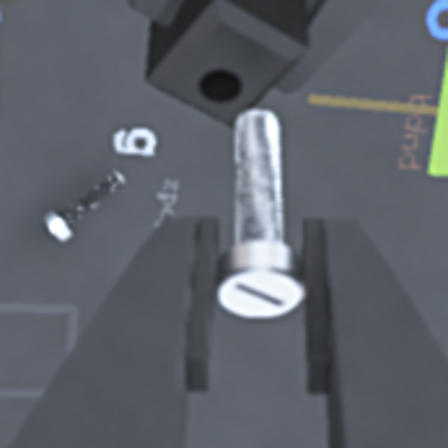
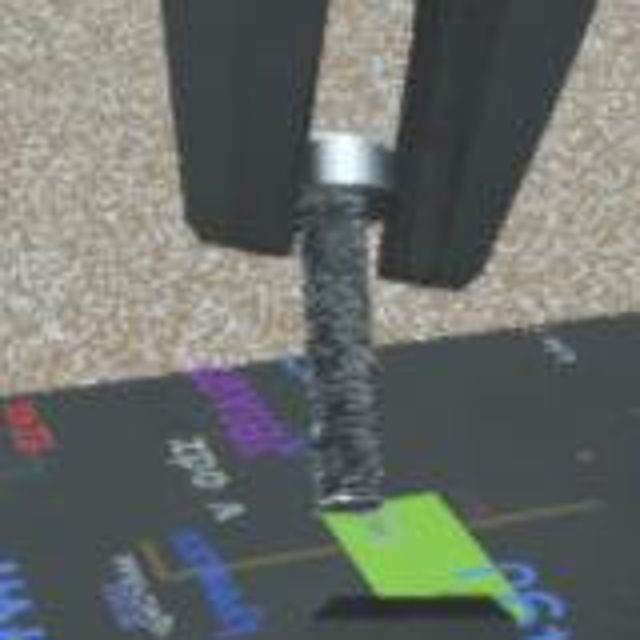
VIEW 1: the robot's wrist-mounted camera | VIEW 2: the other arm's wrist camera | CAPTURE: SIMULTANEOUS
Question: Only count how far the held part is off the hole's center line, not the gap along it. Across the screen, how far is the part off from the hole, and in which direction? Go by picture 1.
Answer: 5.4 mm to the right
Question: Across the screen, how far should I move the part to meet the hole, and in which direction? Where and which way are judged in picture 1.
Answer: 5.4 mm to the left
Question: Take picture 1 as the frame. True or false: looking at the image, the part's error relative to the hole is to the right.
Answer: True
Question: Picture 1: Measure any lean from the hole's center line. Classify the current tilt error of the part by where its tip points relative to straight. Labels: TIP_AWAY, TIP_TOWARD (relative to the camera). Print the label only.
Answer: TIP_TOWARD
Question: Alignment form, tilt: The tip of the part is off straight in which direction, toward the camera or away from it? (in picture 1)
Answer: The tip is off straight by 5° toward the camera.
